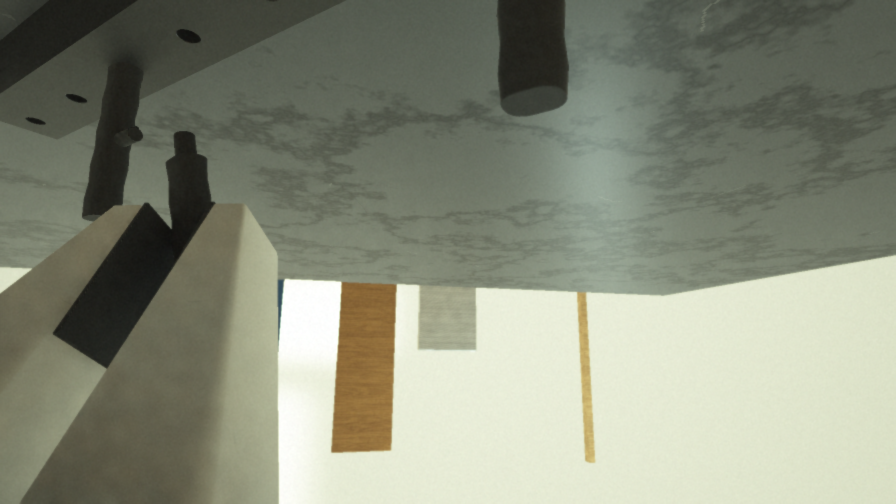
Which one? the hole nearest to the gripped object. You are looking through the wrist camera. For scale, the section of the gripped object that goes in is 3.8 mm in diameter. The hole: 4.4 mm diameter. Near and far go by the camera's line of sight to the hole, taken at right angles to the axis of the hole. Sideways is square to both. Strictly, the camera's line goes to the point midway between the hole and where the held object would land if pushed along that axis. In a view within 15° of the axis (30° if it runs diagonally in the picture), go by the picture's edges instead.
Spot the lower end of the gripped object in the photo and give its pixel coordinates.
[184, 135]
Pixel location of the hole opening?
[188, 36]
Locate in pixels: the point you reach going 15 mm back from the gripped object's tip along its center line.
[190, 206]
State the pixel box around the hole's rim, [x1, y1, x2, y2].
[176, 29, 200, 43]
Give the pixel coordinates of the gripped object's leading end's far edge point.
[183, 140]
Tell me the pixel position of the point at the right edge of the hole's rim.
[200, 40]
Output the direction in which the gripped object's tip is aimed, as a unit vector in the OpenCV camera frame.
[-0.20, -0.95, 0.22]
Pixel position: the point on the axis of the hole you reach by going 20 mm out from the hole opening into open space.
[175, 126]
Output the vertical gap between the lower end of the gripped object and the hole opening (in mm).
21.6 mm
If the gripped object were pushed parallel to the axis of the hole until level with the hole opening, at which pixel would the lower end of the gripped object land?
[198, 38]
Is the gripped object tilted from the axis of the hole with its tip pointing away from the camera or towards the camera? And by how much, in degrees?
away, 7 deg
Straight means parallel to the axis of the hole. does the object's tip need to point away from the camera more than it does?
no
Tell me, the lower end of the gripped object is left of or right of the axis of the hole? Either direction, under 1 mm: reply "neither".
right
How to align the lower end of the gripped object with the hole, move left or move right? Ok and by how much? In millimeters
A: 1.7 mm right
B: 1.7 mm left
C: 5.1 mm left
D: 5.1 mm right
B
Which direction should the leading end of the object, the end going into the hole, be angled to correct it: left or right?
right
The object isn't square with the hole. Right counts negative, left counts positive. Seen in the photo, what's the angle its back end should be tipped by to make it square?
10°
